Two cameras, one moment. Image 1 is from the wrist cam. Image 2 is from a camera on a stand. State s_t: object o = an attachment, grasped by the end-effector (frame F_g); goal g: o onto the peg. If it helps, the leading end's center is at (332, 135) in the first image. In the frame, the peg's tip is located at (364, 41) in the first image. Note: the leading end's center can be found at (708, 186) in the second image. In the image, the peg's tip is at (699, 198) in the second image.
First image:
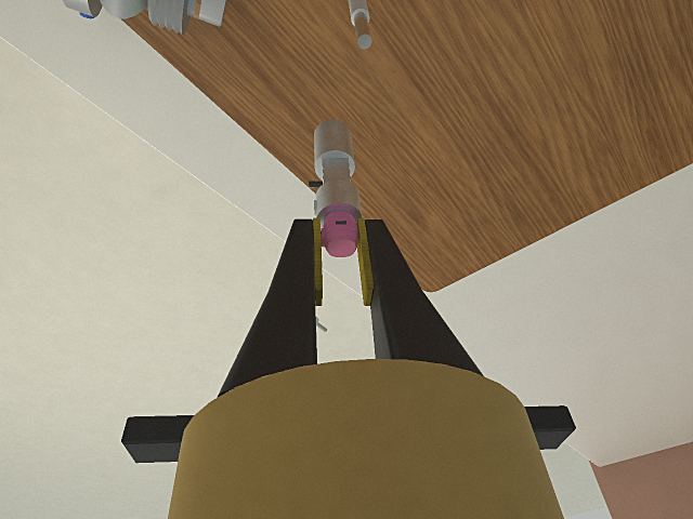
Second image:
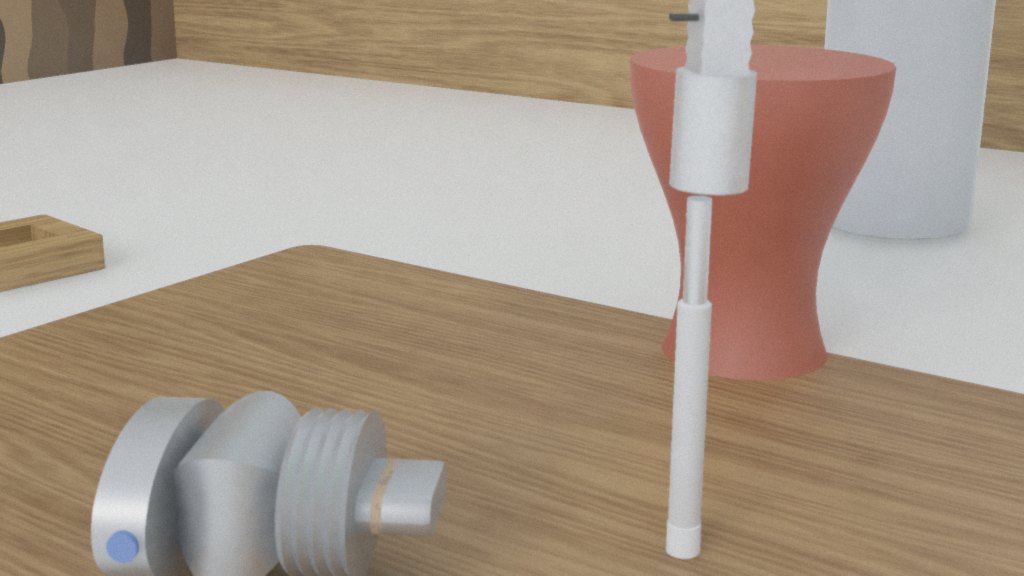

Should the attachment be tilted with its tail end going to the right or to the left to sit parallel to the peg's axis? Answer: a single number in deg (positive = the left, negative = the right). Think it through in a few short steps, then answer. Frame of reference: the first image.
Leading end at (332, 135)
50 mm back along its center line: (338, 215)
If it were straight, that would be at (335, 214)
The difference has a component of 2.9 px to the right
At about 2.96 px/mm, that's 2.9 / 2.96 = 1.0 mm
Its tail end leans asin(1.0 / 50) = 1° that way, so its leading end points to the left
=> 1

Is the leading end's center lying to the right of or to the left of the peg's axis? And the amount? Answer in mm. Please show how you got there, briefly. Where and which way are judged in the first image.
Leading end at (332, 135), peg at (364, 41)
Gap along the axis ≈ 10.9 mm
Pushed straight on, it lands at (331, 122)
Its miss has a component of 40.9 px to the left
Scale that way ≈ 2.48 px/mm
Offset = 40.9 / 2.48 = 16.5 mm
=> 16.5 mm left

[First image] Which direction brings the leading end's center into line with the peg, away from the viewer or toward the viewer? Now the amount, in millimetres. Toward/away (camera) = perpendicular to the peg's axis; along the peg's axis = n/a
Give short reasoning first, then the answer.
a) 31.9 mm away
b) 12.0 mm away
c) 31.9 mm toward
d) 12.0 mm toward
The first image: leading end at (332, 135), peg at (364, 41)
The second image: leading end at (708, 186), peg at (699, 198)
Let g be the gap along the axis, d the offset away from the first image's camera, and s the offset to the right in the first image
s ≈ -16.4 mm
In the first image it looks 31.5 mm out along the axis: 0.36 g + 0.92 d + 0.11 s = 31.5
In the second image it looks 2.4 mm out along the axis: 0.97 g - 0.2 d + 0.12 s = 2.4
Solving: g = 11.1 mm, d = 31.9 mm
=> c
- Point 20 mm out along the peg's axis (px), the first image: (368, 64)
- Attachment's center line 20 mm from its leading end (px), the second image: (715, 84)
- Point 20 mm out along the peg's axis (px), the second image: (703, 109)
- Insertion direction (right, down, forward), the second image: [-0.01, 0.96, 0.29]
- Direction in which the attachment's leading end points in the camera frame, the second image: [-0.03, 0.96, 0.29]
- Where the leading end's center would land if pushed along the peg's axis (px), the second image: (705, 240)
